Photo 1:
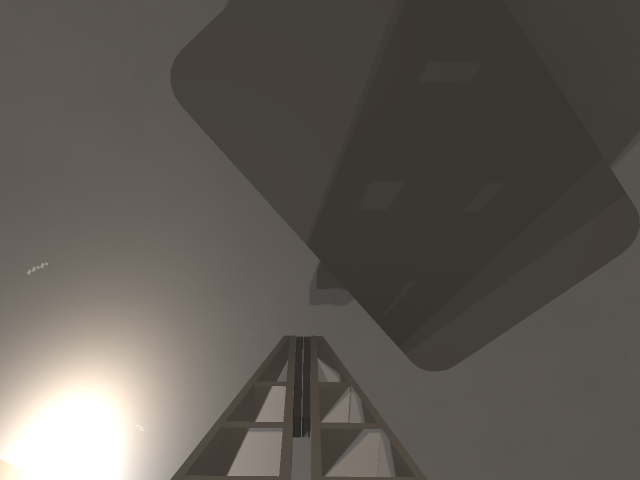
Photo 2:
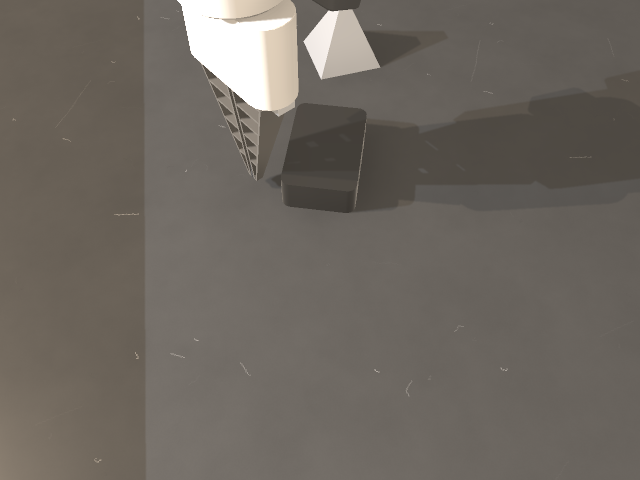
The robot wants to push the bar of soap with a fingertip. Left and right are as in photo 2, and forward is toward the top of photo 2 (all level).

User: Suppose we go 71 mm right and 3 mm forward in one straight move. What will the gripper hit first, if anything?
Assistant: The bar of soap
